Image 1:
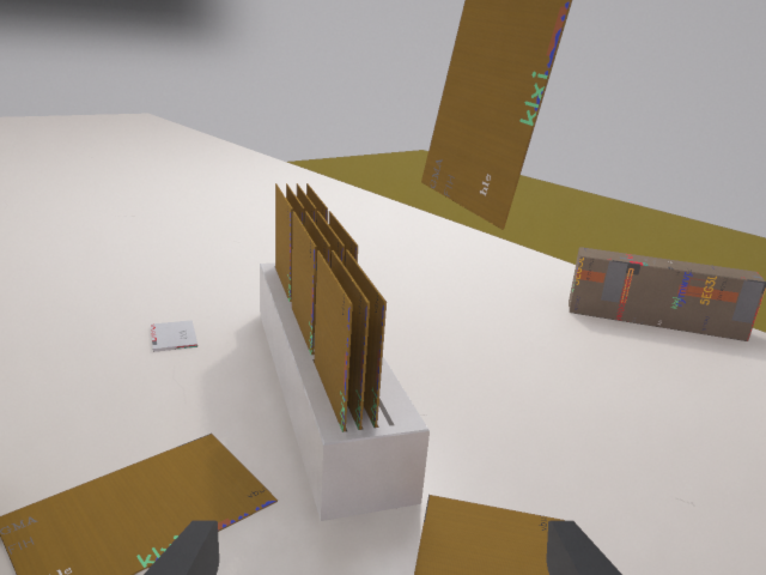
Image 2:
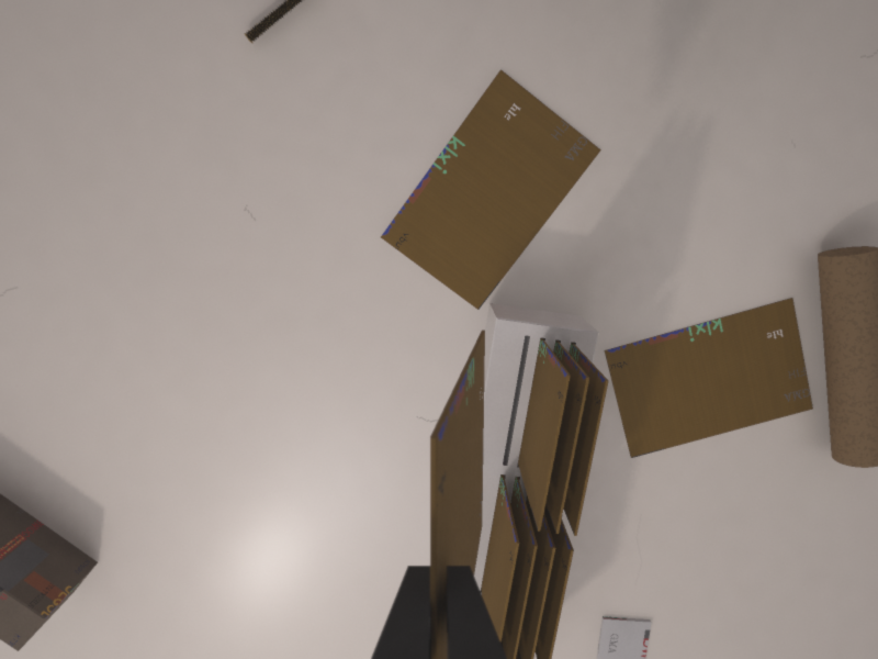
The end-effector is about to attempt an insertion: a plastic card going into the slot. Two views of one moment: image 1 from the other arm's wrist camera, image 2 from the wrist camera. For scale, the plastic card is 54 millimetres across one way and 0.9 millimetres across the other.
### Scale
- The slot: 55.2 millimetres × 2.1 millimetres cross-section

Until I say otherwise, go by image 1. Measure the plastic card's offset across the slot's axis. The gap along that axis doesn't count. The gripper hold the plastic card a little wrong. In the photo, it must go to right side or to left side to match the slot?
Left side
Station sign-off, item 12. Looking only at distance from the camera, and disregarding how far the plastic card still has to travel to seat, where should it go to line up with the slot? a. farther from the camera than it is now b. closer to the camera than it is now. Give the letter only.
a
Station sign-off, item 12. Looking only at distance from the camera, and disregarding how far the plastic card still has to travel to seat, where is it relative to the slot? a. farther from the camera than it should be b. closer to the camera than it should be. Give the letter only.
b
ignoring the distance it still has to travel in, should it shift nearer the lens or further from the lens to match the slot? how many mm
further from the lens, 7 mm
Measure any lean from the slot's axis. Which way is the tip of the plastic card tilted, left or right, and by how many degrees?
Left, 8 degrees
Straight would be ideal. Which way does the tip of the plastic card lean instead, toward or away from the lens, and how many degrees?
Toward the lens, 2°
